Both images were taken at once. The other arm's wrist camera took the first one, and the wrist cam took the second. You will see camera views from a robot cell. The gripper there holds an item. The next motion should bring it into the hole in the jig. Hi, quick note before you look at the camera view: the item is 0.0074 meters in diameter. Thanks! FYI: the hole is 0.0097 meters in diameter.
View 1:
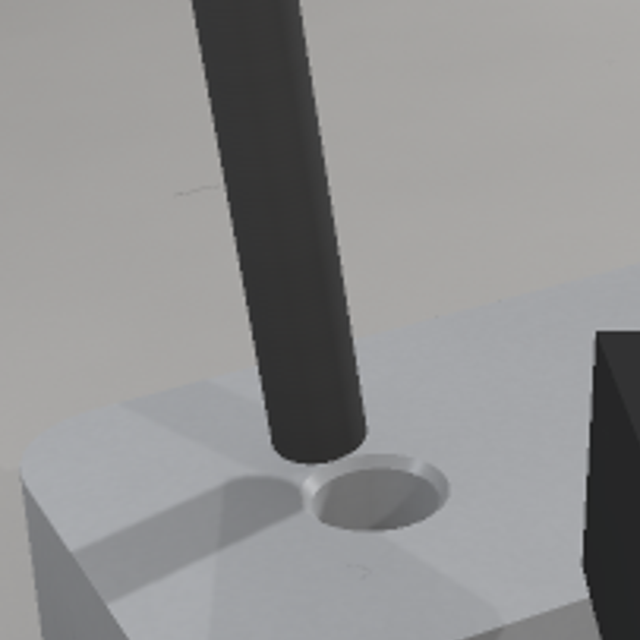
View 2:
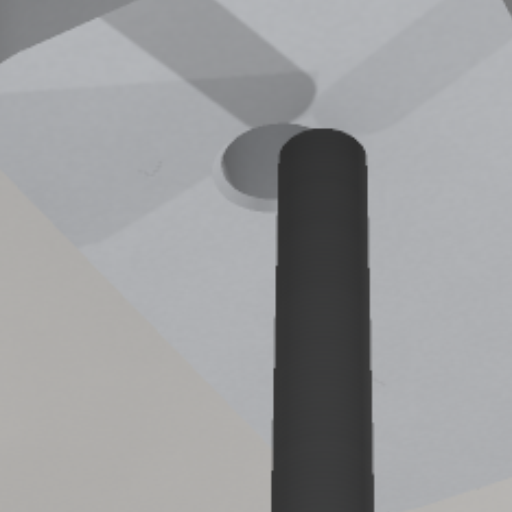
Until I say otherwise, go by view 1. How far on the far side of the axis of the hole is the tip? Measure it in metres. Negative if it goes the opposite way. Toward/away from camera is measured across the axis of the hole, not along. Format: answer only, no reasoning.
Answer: 0.0037

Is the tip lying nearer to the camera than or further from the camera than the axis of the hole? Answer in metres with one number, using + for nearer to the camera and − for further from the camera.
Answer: -0.0037

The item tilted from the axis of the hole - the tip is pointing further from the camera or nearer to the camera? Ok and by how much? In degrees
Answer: further, 6°

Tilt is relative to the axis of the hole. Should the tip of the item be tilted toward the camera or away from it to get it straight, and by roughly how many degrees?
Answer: Toward the camera, 6°

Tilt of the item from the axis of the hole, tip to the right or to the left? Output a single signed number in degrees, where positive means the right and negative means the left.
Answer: 4

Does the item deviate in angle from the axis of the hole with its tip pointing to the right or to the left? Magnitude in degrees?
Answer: right, 4°

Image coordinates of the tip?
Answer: (319, 435)

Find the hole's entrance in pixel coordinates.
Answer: (374, 491)

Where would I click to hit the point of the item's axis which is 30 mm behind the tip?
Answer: (260, 86)

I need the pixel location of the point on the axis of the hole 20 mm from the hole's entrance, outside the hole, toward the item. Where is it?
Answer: (357, 249)

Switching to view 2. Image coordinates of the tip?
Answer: (322, 160)

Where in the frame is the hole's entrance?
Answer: (278, 169)

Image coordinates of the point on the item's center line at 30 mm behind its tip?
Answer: (322, 443)

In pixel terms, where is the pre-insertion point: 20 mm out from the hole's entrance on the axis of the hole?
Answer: (300, 354)

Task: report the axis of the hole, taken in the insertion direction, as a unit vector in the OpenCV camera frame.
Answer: [-0.10, -0.82, 0.56]

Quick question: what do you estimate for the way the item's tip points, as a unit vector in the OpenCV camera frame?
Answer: [0.00, -0.79, 0.62]

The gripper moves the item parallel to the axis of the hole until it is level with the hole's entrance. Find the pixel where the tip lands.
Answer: (319, 134)

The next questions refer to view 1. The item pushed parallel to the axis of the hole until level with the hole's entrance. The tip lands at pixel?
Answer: (322, 470)

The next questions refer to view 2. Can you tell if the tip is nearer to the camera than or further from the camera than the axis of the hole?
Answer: nearer

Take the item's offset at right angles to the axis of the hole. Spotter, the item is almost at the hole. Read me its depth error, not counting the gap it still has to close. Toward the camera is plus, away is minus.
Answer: +3.7 mm

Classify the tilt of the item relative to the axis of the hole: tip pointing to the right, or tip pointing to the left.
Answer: right

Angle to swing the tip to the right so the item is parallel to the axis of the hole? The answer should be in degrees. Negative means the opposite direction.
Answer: -6
